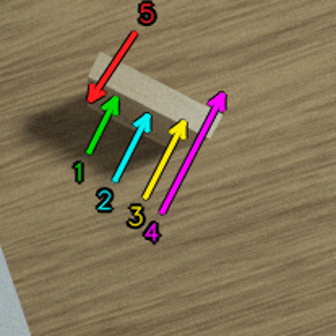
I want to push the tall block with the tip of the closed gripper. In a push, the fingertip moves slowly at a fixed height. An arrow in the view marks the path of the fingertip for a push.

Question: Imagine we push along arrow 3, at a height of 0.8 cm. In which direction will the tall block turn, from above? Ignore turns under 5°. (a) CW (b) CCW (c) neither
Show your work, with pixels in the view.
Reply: The push goes from [145, 197] to [183, 123].
In the view, it goes mostly up.
The center of mass is at [144, 110]. Projected to the push's height, it's at [137, 119].
The push's line passes right of the center of mass.
Pushing up, right of the center of mass, turns it counterclockwise.
Answer: b
